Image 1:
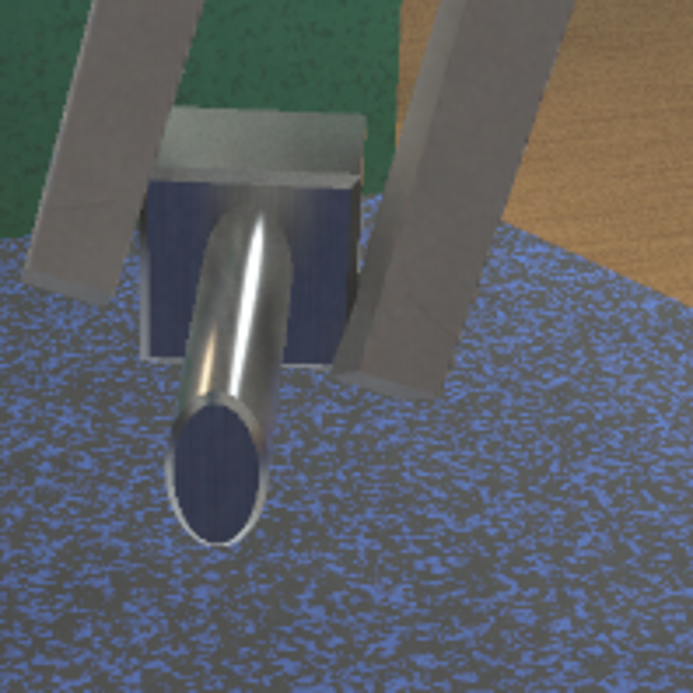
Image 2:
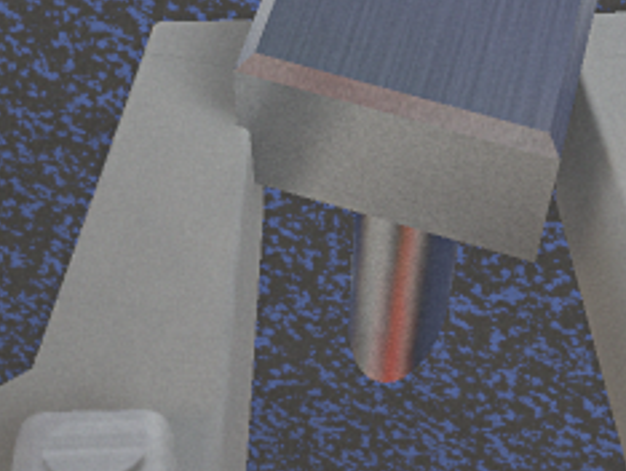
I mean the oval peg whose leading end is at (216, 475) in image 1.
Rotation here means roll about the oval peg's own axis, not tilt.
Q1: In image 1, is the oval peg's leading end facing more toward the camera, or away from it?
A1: toward
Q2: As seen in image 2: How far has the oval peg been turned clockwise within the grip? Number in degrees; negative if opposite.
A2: +18
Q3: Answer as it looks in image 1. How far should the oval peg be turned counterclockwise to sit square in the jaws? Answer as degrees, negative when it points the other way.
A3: -18
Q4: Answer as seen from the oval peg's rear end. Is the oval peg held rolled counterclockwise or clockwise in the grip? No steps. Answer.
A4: clockwise
